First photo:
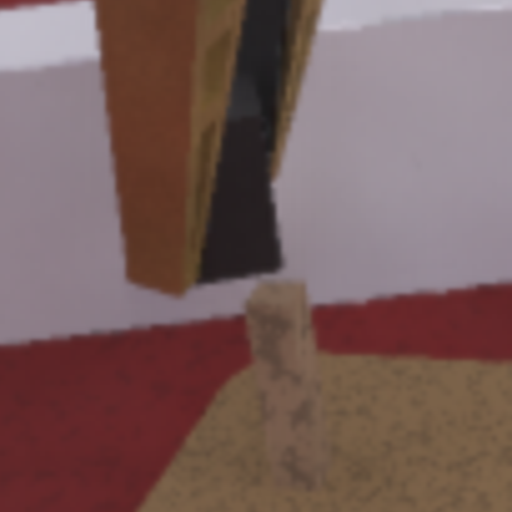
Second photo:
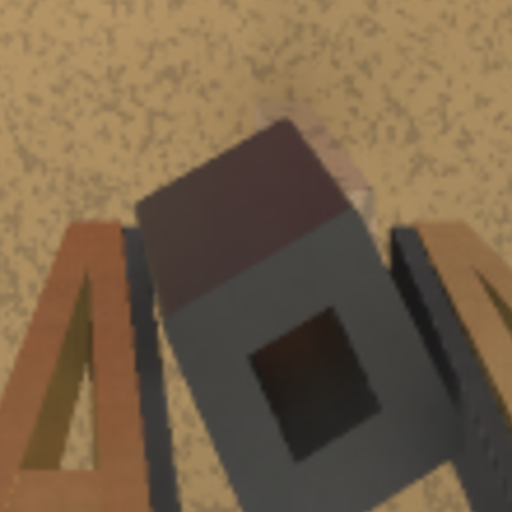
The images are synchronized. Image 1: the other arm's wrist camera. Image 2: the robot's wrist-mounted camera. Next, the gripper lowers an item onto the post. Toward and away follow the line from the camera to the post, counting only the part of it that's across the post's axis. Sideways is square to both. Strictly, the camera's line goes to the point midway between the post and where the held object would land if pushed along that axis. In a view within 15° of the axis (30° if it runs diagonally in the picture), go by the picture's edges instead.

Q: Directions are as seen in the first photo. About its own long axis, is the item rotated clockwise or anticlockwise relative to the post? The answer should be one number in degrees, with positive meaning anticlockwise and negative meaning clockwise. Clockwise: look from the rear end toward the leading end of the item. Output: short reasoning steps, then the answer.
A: Across its leading end, its midline runs from (153, 266) to (278, 244)
Matched to the post, that would run from (158, 253) to (275, 257)
So it's rolled about 26° anticlockwise
Answer: +26
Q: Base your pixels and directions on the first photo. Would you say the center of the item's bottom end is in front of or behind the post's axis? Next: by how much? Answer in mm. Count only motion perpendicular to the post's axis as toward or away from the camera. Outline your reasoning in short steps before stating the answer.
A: The first photo: leading end at (216, 255), post at (274, 292)
The second photo: leading end at (253, 251), post at (343, 229)
Let g be the gap along the axis, d the offset away from the first photo's camera, and s the offset to the right in the first photo
s ≈ -6.5 mm
In the first photo it looks 5.7 mm out along the axis: 0.88 g + 0.47 d + 0.01 s = 5.7
In the second photo it looks -7.4 mm across the axis (right is positive): 0.99 d - 0.13 s = -7.4
Solving: g = 11.0 mm, d = -8.3 mm
Answer: 8.3 mm in front
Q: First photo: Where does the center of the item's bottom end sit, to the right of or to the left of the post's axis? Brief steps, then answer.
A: Leading end at (216, 255), post at (274, 292)
Gap along the axis ≈ 10.8 mm
Pushed straight on, it lands at (229, 332)
Its miss has a component of 51.4 px to the left
Scale that way ≈ 7.87 px/mm
Offset = 51.4 / 7.87 = 6.5 mm
Answer: Left
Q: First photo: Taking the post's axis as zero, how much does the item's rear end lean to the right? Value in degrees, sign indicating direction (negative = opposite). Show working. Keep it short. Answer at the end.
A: Leading end at (216, 255)
10 mm back along its center line: (204, 180)
If it were straight, that would be at (203, 181)
The difference has a component of 0.9 px to the right
At about 8.31 px/mm, that's 0.9 / 8.31 = 0.1 mm
Its rear end leans asin(0.1 / 10) = 1° that way, so its leading end points to the left
Answer: +1
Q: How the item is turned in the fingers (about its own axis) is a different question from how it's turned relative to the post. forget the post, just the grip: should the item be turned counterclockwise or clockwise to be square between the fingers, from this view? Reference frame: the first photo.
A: clockwise
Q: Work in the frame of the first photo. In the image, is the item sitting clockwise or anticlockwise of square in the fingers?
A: anticlockwise
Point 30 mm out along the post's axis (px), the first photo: (240, 77)
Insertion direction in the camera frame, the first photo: [0.12, 0.93, 0.34]
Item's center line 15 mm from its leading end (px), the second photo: (296, 343)
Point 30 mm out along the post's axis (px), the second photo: (458, 416)
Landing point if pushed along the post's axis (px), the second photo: (232, 200)
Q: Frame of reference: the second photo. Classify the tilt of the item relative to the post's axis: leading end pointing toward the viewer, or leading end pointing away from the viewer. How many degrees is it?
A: 1° toward
